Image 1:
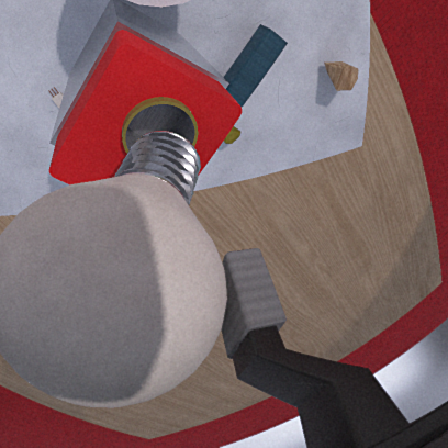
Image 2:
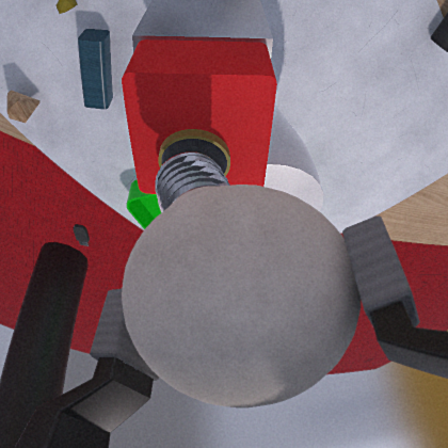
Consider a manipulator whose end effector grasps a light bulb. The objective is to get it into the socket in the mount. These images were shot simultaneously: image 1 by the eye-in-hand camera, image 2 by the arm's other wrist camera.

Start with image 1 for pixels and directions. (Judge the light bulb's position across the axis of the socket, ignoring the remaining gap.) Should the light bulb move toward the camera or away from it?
toward
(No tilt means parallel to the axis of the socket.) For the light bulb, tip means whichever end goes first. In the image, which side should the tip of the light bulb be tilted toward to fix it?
Left
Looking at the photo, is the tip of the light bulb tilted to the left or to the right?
To the right.
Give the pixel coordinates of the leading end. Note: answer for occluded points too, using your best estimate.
x=165, y=159
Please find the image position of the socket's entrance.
x=160, y=136
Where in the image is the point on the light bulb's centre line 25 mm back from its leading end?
x=145, y=205
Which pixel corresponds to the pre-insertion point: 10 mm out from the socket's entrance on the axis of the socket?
x=164, y=149
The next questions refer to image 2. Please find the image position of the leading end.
x=188, y=180
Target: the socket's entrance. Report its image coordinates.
x=194, y=163
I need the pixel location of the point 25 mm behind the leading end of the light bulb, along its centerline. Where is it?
x=204, y=219
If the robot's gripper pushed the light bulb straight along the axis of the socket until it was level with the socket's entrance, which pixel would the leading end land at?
x=189, y=158
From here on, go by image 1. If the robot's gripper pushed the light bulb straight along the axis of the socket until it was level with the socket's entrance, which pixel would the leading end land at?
x=160, y=143
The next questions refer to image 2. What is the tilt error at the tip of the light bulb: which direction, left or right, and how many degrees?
Left, 14°
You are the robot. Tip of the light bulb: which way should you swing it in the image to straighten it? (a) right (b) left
a
